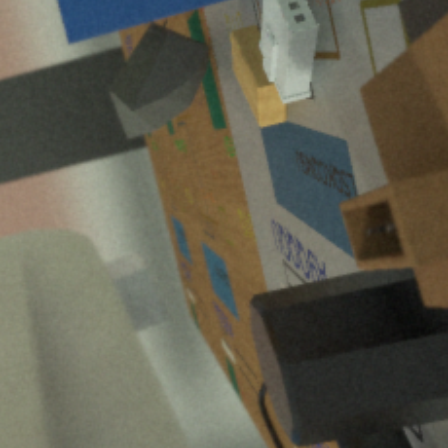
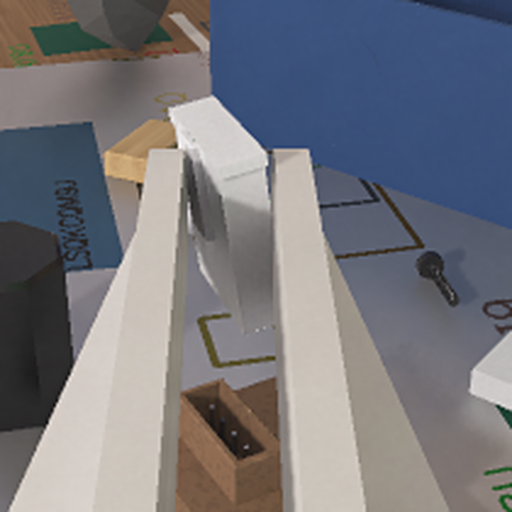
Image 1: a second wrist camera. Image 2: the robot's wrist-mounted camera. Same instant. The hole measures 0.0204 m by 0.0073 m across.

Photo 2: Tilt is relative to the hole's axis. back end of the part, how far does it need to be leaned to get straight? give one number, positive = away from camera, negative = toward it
+3°

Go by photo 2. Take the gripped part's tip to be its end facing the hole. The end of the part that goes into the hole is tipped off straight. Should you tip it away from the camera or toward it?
toward

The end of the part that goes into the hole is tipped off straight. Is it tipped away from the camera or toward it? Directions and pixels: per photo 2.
away

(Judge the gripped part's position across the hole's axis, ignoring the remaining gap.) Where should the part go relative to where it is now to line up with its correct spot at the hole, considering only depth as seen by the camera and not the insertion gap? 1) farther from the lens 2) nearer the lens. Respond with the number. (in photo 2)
1

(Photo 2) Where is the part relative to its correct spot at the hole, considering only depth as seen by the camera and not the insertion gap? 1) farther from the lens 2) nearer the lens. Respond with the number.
2

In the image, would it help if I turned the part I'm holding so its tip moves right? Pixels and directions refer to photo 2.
No

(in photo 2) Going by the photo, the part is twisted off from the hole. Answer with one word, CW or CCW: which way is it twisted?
CW

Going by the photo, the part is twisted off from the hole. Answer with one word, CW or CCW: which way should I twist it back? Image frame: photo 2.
CCW

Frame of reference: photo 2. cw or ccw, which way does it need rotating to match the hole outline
ccw

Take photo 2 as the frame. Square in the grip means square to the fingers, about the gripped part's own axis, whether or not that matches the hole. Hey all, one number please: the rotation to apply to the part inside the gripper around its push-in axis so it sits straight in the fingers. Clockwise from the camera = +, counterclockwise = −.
20°

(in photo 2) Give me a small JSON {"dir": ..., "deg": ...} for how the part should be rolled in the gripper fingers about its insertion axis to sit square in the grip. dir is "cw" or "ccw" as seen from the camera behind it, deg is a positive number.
{"dir": "cw", "deg": 20}

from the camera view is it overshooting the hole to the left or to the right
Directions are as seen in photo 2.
to the right

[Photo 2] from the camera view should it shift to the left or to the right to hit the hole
to the left

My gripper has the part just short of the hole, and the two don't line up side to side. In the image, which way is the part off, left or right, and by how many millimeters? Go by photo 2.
Right, 2.2 mm
